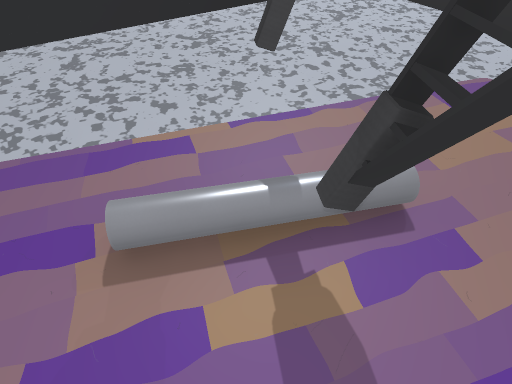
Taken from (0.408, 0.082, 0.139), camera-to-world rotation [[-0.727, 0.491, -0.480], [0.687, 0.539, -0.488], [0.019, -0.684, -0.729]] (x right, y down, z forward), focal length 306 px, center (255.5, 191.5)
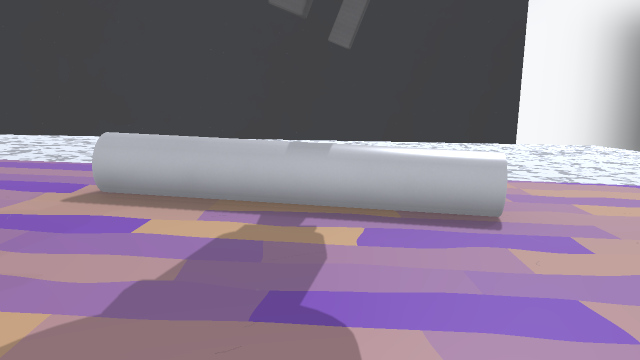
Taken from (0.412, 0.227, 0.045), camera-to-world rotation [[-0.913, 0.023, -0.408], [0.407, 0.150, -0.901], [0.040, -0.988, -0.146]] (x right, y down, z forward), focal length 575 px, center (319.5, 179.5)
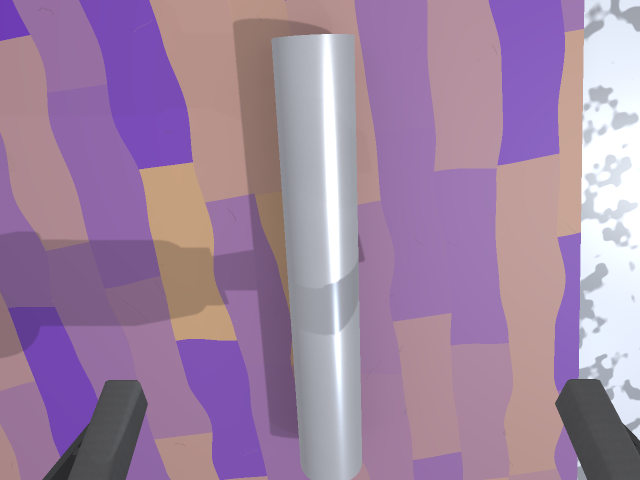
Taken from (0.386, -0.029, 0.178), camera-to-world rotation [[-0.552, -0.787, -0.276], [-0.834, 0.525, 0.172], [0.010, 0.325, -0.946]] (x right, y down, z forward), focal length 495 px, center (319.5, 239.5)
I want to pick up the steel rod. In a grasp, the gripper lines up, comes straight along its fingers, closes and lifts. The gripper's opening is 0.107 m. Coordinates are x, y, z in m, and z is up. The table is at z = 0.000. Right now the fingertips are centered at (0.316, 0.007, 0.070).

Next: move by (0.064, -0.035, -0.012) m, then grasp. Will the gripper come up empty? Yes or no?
Yes

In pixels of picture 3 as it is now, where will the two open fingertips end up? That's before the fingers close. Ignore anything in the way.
(97, 94) and (556, 96)
